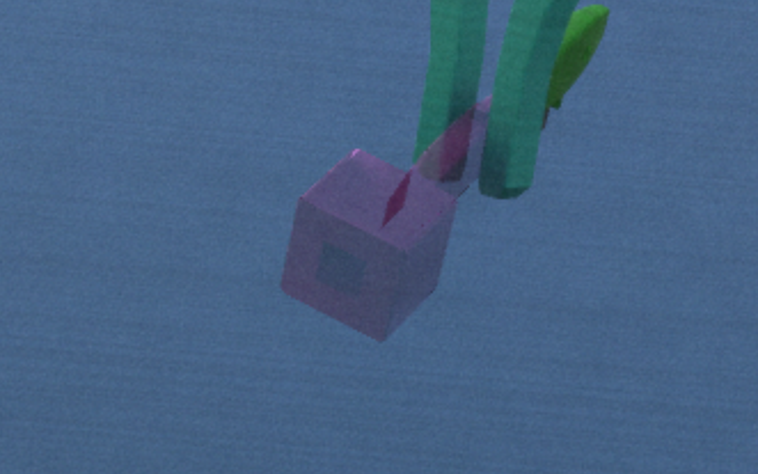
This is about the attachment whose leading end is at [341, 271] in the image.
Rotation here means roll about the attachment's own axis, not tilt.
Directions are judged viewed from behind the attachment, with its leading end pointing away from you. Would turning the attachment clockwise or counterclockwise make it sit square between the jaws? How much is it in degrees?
clockwise, 19°
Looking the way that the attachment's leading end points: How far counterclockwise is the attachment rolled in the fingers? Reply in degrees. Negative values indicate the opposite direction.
+19
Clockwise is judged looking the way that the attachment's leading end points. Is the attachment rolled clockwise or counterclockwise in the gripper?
counterclockwise
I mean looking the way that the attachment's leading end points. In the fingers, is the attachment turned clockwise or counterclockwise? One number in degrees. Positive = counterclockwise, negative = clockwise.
+19
